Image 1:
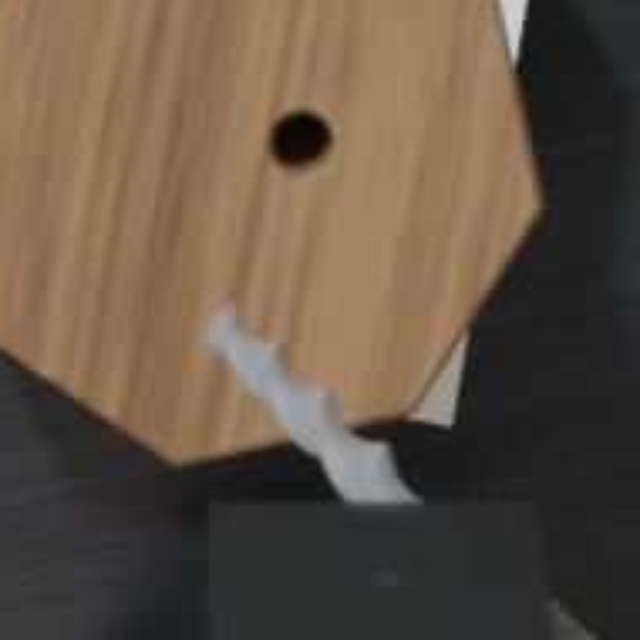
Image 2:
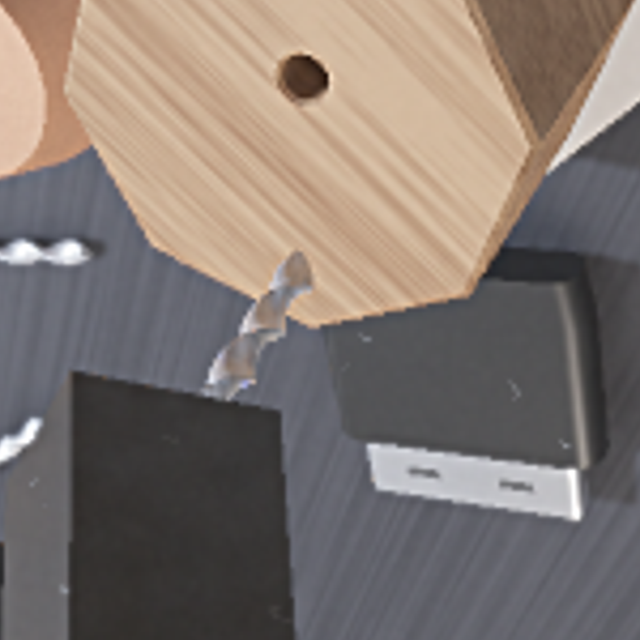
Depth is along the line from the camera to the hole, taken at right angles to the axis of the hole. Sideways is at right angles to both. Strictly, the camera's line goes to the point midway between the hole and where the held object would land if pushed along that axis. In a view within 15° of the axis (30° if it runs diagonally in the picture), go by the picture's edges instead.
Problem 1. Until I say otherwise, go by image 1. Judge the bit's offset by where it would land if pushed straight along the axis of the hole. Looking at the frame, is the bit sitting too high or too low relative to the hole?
Too low
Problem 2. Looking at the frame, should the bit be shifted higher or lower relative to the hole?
Higher
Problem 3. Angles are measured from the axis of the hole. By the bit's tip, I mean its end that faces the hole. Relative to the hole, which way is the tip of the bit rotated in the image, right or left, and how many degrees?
Left, 16 degrees
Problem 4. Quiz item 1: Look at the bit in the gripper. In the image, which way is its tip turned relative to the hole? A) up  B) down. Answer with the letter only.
A
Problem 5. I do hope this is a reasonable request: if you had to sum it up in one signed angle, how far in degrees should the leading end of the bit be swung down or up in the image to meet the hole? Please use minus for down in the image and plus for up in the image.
-2°
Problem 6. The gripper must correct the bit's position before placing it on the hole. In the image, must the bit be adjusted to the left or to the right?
To the right
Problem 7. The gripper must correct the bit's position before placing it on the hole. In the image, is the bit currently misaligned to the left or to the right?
To the left
